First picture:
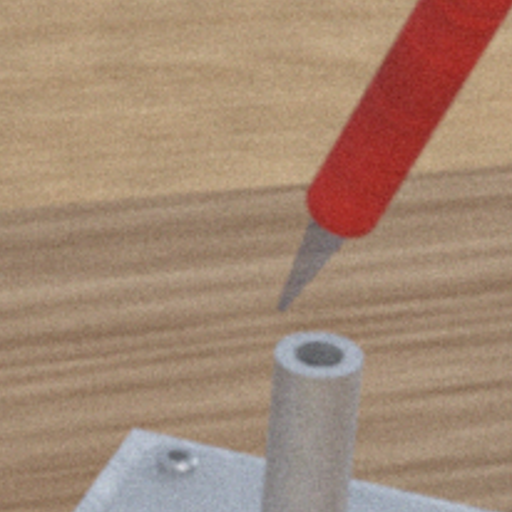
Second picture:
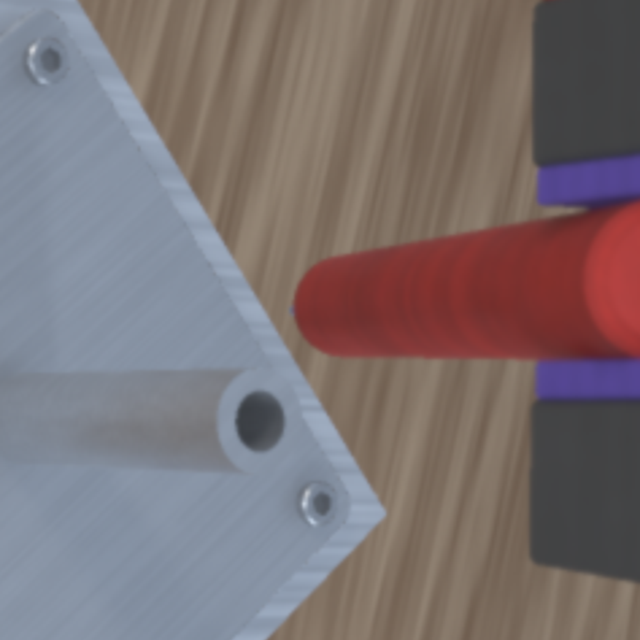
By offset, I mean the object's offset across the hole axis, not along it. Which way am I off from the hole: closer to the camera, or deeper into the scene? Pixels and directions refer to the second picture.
Closer to the camera.
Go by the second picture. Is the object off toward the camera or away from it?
toward
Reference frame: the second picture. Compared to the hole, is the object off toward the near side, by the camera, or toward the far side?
Toward the near side, 5.1 mm.
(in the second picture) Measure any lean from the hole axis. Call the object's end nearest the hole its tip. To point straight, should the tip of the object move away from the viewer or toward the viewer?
toward
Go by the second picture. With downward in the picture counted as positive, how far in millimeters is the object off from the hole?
-10.6 mm
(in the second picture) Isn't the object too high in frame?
Yes
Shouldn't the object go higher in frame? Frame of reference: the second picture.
No
